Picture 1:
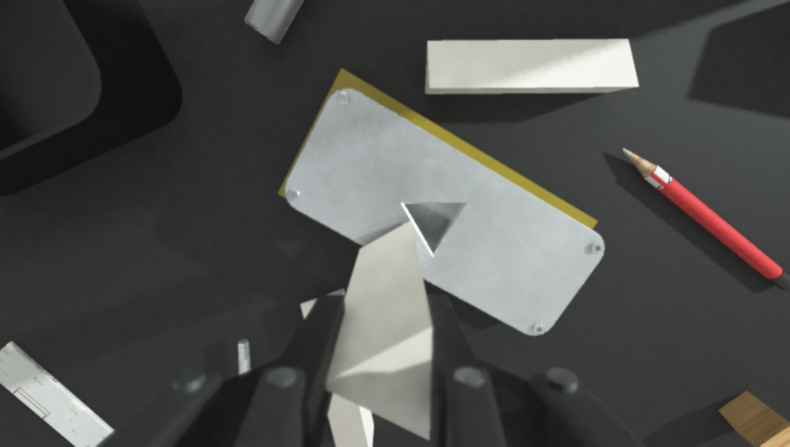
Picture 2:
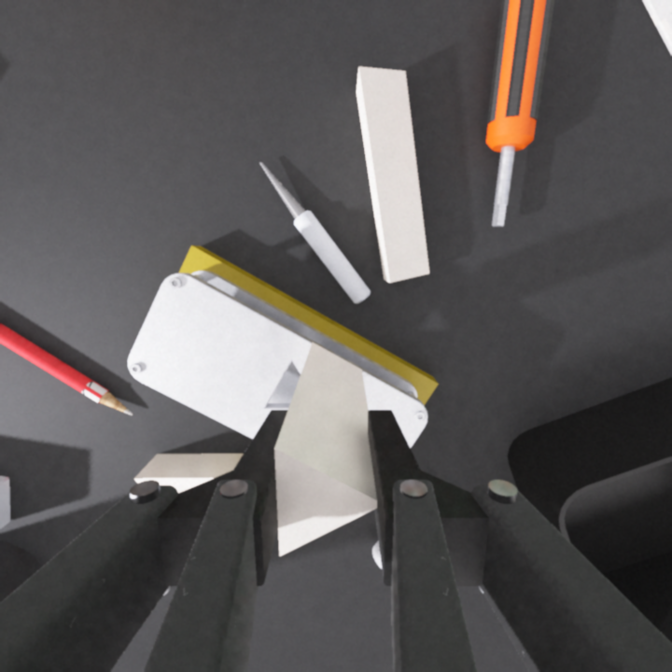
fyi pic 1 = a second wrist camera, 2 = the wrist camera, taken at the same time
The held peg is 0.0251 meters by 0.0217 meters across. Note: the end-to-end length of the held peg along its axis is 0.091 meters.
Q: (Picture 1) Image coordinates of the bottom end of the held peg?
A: (394, 248)

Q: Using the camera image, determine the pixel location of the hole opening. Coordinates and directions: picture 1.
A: (433, 221)

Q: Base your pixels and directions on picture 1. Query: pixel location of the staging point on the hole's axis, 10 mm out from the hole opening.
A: (436, 226)

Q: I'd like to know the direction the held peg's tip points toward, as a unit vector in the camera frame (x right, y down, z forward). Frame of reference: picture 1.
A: [0.00, -0.23, 0.97]

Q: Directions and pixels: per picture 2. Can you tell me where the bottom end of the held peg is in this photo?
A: (329, 369)

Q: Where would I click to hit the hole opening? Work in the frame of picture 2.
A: (292, 392)

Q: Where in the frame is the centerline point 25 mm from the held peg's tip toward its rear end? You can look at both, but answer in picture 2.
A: (326, 389)

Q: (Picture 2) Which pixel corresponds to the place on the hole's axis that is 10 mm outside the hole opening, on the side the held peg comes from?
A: (289, 400)

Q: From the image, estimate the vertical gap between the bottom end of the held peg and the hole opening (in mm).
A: 2.2

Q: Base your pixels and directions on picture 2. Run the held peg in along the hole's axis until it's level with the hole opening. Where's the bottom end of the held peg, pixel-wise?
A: (329, 368)

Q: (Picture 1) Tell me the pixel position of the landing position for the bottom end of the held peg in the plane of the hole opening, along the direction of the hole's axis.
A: (394, 247)

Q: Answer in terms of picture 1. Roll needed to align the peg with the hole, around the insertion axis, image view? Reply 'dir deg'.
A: cw 30

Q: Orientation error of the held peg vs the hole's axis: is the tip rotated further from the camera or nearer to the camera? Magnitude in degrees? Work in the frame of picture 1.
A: 0°

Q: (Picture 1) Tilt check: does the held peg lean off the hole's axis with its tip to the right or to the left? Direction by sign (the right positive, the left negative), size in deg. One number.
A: 0

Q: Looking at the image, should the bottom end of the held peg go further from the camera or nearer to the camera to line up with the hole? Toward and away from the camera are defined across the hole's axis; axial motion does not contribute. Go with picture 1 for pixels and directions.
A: Nearer

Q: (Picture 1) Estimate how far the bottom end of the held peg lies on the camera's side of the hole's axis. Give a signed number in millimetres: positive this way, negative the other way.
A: -8.1

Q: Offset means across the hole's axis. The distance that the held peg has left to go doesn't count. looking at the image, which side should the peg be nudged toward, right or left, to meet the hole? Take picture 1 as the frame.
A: right

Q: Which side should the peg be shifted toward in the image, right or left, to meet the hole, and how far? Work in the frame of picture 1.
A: Right, 18.5 mm
